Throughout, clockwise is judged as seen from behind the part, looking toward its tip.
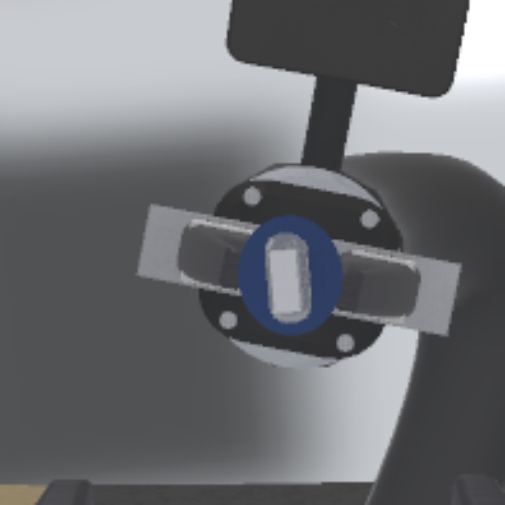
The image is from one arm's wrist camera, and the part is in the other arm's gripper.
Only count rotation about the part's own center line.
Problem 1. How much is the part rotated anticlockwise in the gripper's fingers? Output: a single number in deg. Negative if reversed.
-16
